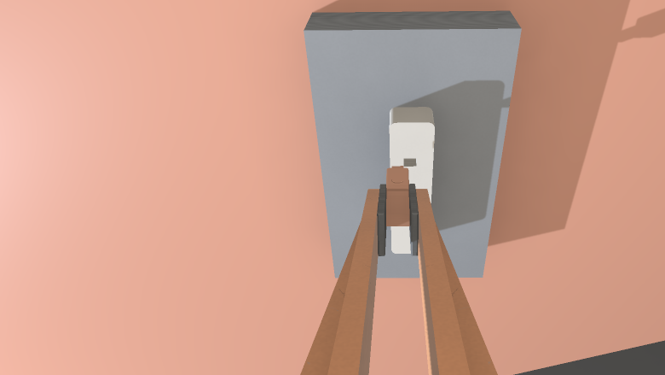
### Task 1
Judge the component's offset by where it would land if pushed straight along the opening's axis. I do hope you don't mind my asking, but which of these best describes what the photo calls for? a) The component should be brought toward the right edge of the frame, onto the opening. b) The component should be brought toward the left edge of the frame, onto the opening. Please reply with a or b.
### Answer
a

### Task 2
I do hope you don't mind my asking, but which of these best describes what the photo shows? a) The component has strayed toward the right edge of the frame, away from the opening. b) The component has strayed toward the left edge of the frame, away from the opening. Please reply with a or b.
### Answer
b

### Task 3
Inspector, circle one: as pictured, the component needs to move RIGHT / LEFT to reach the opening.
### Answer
Right

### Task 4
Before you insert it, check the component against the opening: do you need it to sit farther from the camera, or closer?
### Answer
Farther

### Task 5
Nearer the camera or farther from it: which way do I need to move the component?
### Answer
Farther from it.

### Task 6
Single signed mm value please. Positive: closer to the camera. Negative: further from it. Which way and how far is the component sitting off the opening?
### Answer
2.0
